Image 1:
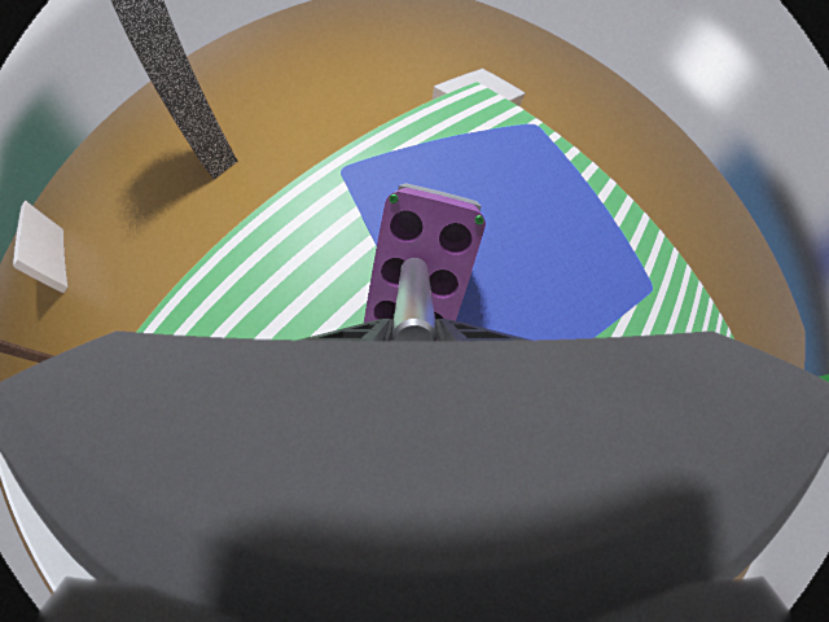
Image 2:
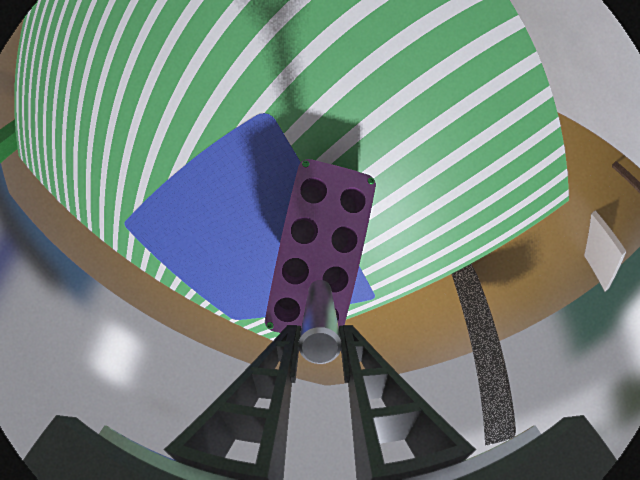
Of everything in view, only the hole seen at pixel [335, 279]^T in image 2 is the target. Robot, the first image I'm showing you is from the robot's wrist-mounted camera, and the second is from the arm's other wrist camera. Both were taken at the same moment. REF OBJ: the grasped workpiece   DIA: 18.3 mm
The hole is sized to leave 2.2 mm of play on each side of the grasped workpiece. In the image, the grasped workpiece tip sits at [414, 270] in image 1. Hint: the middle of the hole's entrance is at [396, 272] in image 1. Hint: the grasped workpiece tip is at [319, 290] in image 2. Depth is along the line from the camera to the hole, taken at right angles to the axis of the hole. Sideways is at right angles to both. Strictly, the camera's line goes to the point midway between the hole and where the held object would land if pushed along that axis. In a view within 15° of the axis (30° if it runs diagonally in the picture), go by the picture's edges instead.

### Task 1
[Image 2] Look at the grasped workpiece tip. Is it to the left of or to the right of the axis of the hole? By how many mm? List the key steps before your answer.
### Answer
Tip at [319, 290], hole at [335, 279]
Gap along the axis ≈ 11.3 mm
Pushed straight in, it lands at [318, 287]
Its miss has a component of 16.9 px to the left
Scale that way ≈ 1.17 px/mm
Offset = 16.9 / 1.17 = 14.4 mm
Final answer: Left, 14.4 mm
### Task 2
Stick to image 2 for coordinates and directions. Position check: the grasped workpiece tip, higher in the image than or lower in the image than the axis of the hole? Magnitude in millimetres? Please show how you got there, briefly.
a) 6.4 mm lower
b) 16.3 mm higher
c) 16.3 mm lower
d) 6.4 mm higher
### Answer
Tip at [319, 290], hole at [335, 279]
Gap along the axis ≈ 11.3 mm
Pushed straight in, it lands at [318, 287]
Its miss has a component of 7.4 px toward the bottom of the picture
Scale that way ≈ 1.15 px/mm
Offset = 7.4 / 1.15 = 6.4 mm
Final answer: a
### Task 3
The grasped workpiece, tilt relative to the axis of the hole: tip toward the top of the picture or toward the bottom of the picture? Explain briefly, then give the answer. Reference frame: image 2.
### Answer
Tip at [319, 290]
50 mm back along its center line: [319, 312]
If it were straight, that would be at [329, 309]
The difference has a component of 2.7 px toward the bottom of the picture
At about 1.58 px/mm, that's 2.7 / 1.58 = 1.7 mm
Its back end leans asin(1.7 / 50) = 2° that way, so its tip points toward the top of the picture
Final answer: Up
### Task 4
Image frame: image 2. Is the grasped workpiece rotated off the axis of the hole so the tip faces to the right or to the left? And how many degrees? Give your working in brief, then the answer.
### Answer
Tip at [319, 290]
50 mm back along its center line: [319, 312]
If it were straight, that would be at [329, 309]
The difference has a component of 8.9 px to the left
At about 1.68 px/mm, that's 8.9 / 1.68 = 5.3 mm
Its back end leans asin(5.3 / 50) = 6° that way, so its tip points to the right
Final answer: Right, 6°
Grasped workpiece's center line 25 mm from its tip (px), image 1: [414, 282]
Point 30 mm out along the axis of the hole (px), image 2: [342, 286]
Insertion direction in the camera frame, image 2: [-0.11, -0.01, 0.99]
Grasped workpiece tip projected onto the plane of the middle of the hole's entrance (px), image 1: [416, 264]
